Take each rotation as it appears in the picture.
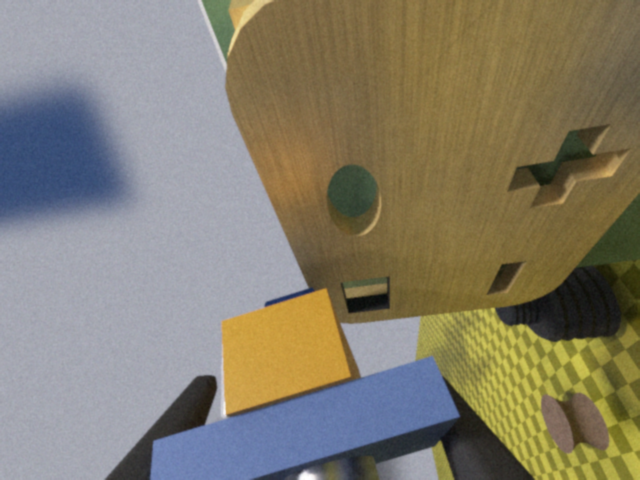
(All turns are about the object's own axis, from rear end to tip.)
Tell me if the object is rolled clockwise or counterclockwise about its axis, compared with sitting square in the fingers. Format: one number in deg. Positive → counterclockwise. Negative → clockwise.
12
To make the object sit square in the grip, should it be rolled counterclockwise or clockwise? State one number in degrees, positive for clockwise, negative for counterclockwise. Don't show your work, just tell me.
12
